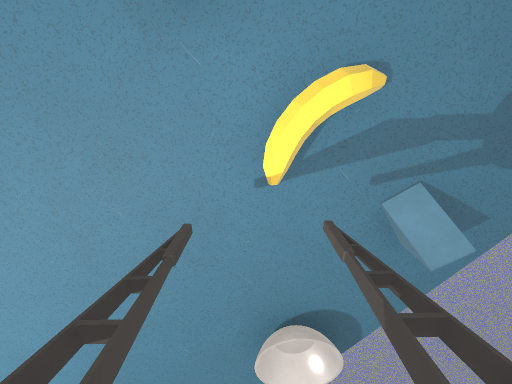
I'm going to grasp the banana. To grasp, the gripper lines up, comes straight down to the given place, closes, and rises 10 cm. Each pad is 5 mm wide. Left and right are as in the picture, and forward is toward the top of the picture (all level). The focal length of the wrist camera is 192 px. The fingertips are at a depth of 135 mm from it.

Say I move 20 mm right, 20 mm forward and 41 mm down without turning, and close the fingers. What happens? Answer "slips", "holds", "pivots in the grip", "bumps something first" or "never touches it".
slips
